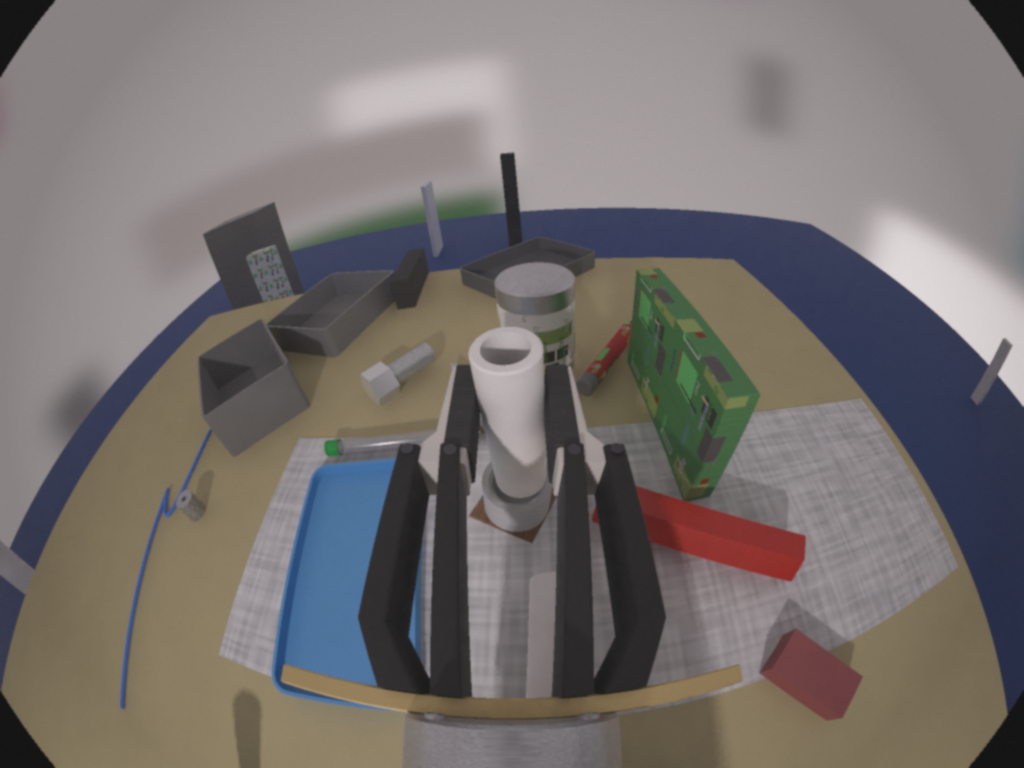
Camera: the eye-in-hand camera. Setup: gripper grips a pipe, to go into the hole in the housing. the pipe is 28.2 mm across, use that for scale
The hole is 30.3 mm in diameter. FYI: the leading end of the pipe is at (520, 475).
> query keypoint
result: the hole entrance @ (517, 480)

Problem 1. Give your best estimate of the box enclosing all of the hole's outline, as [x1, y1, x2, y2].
[492, 460, 542, 502]

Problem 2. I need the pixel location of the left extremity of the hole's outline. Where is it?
(491, 479)

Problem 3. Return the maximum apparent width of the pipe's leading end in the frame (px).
50 px

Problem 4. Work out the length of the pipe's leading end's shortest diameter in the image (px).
42 px

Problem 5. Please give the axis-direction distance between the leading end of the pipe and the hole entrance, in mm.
12.8 mm

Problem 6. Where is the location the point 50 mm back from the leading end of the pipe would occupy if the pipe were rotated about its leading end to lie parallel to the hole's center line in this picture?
(522, 416)

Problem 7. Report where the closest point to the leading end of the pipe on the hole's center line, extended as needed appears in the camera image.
(517, 468)

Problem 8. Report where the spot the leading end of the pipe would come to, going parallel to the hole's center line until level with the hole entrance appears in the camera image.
(520, 487)

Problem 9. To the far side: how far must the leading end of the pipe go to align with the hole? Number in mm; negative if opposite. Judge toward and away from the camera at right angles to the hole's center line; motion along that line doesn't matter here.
4.8

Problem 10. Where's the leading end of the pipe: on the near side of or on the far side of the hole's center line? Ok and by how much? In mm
near side, 4.8 mm

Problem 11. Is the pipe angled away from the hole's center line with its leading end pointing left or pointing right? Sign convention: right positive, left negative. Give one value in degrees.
4

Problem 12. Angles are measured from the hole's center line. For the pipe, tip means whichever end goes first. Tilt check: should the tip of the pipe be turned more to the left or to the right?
left

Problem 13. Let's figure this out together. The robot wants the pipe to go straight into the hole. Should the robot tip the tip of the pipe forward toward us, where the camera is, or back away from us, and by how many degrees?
Forward toward us, 2 degrees.

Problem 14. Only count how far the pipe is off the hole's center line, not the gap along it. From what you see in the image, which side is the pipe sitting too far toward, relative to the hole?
The right

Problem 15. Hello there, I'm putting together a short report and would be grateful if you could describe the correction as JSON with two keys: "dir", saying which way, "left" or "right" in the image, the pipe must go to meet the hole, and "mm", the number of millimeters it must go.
{"dir": "left", "mm": 2.0}
